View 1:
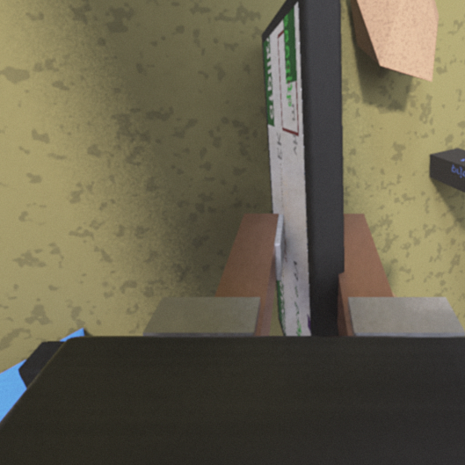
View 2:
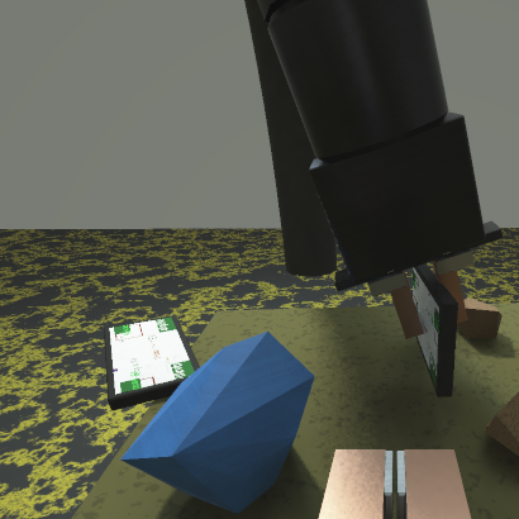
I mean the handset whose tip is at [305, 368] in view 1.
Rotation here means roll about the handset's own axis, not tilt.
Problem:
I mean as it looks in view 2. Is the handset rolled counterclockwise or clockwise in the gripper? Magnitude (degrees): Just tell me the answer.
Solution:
18 degrees clockwise

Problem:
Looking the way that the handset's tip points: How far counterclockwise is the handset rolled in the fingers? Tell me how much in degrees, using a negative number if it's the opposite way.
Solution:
18

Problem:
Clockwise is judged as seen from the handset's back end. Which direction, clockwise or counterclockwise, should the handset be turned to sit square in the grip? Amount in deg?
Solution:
18 degrees clockwise

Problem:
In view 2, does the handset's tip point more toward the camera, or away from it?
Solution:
Toward
